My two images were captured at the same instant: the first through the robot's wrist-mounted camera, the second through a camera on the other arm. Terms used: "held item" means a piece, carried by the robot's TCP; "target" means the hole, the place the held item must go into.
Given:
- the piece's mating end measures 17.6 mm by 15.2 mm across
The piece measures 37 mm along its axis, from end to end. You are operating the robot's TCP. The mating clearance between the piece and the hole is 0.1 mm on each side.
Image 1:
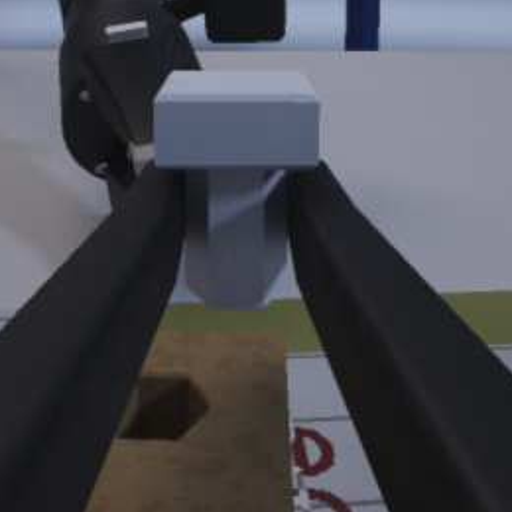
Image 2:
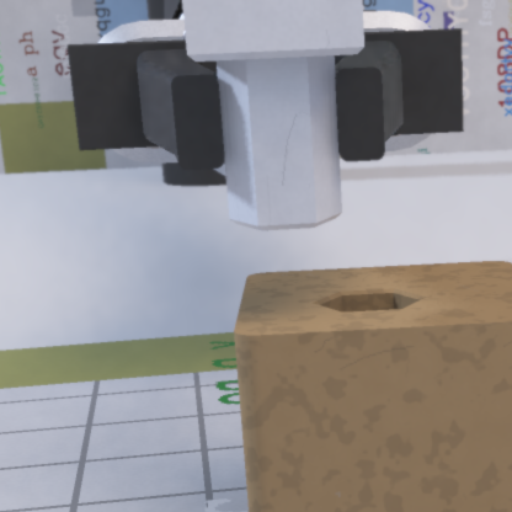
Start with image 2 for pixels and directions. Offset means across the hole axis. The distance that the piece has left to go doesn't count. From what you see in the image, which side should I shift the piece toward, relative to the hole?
The right
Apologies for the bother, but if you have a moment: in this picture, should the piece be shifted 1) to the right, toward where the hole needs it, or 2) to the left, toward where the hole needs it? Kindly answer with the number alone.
1
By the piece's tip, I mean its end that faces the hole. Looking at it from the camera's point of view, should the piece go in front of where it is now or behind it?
behind
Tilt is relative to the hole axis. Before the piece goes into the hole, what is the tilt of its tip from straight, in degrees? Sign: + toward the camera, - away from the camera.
-2°
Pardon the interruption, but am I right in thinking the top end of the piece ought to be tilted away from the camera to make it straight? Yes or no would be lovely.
Yes
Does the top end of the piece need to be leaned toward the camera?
No
